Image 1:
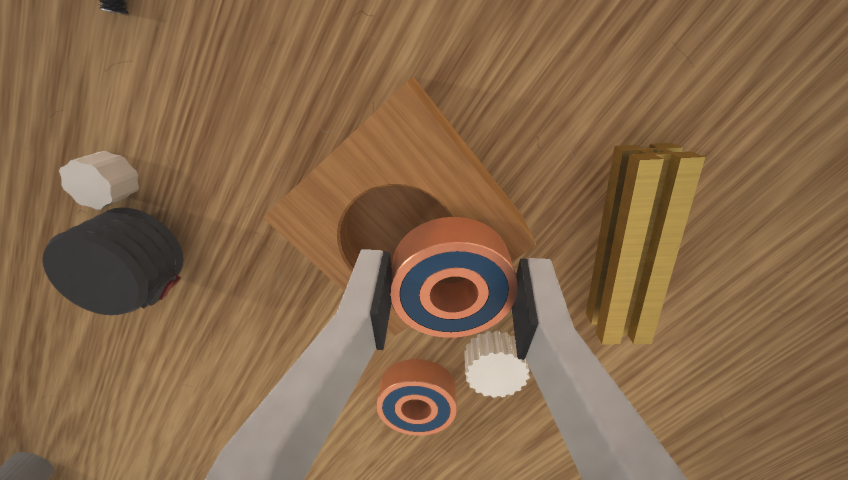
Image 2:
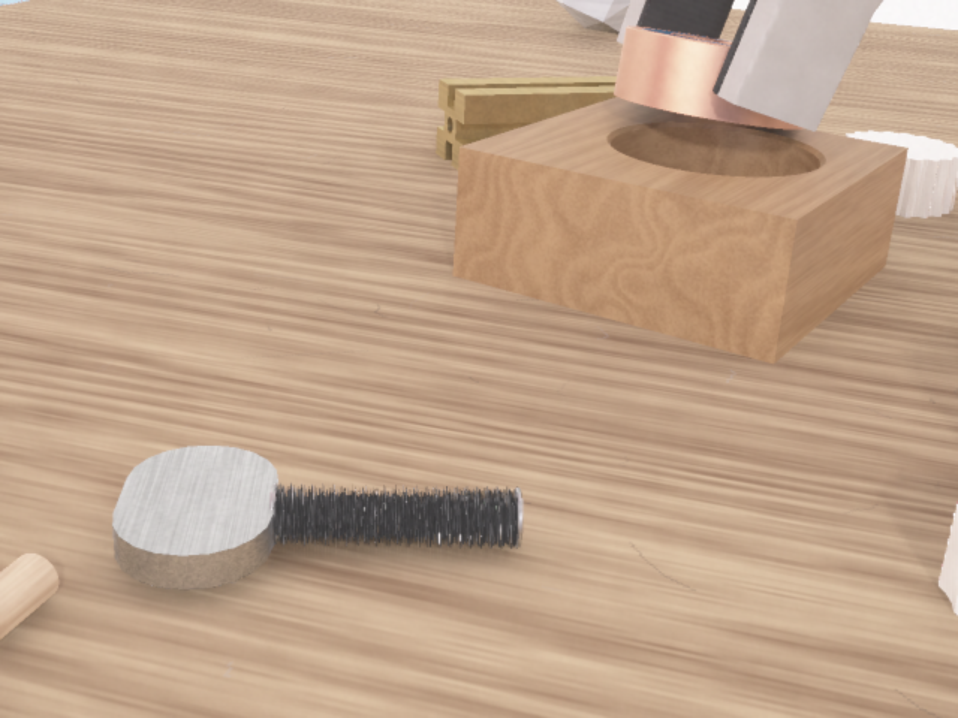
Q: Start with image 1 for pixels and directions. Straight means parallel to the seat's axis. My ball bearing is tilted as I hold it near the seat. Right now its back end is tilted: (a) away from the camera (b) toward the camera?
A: a

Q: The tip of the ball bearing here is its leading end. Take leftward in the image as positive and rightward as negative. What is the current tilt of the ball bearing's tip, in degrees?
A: 5°

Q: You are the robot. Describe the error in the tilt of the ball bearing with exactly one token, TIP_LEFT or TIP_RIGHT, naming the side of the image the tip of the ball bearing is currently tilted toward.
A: TIP_LEFT

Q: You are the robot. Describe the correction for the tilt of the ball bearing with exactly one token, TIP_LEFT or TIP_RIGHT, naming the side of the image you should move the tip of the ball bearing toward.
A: TIP_RIGHT

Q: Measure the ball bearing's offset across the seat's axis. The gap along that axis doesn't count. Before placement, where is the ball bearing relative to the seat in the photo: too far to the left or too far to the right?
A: It's too far to the right.

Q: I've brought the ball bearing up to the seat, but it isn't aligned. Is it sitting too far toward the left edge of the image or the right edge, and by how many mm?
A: The right edge, 19 mm

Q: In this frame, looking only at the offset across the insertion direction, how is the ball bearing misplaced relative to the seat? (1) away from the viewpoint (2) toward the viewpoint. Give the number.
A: 1

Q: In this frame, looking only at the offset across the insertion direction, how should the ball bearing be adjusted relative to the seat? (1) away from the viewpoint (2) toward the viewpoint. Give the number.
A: 2
